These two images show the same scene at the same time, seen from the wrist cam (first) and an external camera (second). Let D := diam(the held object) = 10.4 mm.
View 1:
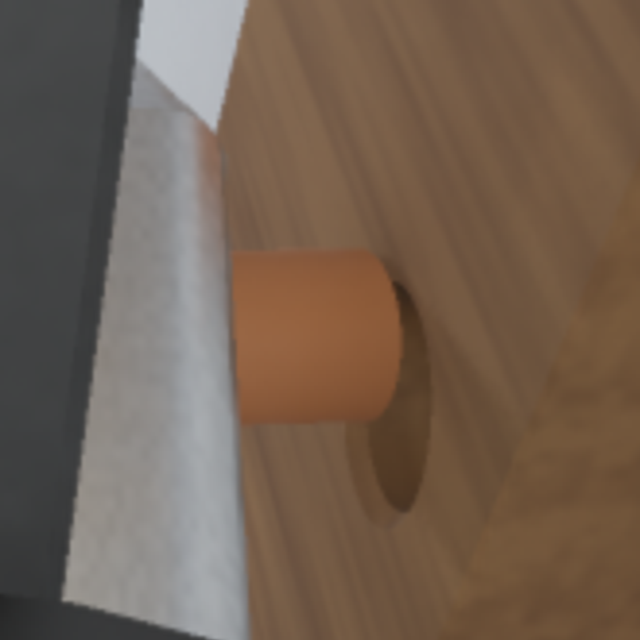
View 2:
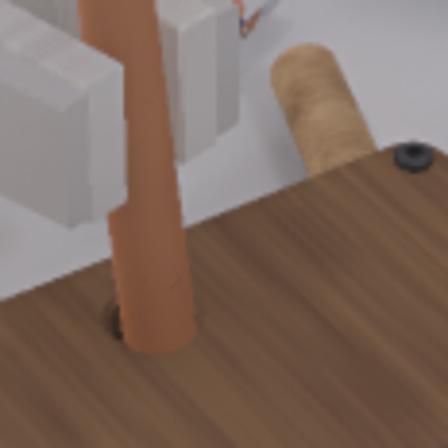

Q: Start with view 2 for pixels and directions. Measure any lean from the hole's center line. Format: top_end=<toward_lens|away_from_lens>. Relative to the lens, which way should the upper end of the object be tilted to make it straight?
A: top_end=toward_lens
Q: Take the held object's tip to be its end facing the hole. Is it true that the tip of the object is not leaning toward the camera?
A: No
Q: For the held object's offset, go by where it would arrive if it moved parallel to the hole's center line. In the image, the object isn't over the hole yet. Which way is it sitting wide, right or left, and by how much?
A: Right, 0.8 mm
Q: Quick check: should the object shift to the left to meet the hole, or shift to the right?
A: It should shift to the left.
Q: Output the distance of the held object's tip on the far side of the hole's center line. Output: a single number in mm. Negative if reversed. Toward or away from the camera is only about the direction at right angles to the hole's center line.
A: -4.5
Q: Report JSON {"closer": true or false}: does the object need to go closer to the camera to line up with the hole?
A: {"closer": false}
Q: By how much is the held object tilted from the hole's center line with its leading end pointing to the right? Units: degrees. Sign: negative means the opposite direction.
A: 5
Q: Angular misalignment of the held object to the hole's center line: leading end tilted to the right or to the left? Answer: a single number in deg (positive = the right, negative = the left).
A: 5
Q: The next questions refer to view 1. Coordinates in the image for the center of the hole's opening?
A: [385, 404]
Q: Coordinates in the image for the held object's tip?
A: [360, 334]
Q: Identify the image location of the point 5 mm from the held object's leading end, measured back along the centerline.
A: [279, 336]
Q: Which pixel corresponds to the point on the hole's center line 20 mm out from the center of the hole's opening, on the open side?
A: [42, 390]
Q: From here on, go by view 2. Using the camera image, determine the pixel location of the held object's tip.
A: [159, 332]
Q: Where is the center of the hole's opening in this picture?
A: [153, 316]
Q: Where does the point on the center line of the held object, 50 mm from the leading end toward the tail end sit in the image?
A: [118, 22]
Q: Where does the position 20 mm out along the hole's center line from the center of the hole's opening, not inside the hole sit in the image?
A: [151, 204]
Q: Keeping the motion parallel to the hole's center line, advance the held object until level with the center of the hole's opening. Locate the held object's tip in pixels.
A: [159, 336]
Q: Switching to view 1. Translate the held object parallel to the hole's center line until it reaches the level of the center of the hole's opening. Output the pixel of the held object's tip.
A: [374, 335]
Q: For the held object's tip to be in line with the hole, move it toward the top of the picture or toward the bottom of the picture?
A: down
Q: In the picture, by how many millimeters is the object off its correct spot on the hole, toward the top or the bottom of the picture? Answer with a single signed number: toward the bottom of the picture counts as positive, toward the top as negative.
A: -4.0 mm
